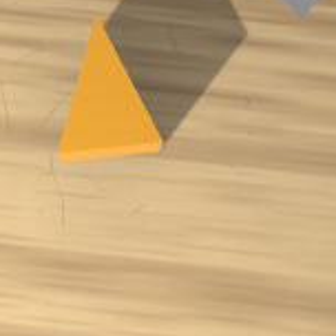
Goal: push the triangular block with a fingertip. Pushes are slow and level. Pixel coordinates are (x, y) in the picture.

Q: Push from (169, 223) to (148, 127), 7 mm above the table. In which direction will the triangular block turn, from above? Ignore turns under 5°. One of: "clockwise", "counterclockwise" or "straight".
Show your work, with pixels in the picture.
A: In the picture, it goes mostly up.
The center of mass is at (106, 109).
The push's line passes right of the center of mass.
Pushing up, right of the center of mass, turns it counterclockwise.
Answer: counterclockwise
